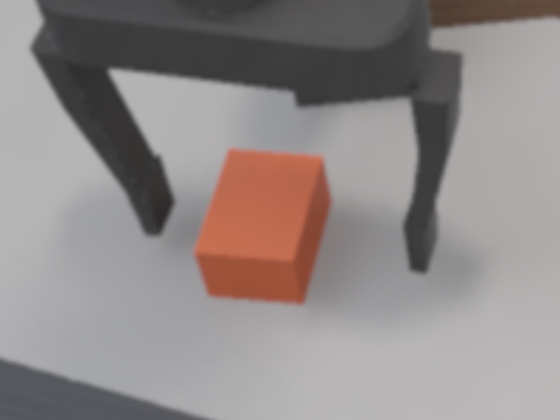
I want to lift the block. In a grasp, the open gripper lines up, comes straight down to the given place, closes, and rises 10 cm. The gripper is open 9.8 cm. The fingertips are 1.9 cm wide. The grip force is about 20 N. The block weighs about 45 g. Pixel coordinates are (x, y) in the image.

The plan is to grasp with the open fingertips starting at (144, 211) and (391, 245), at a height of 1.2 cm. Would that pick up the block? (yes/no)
yes
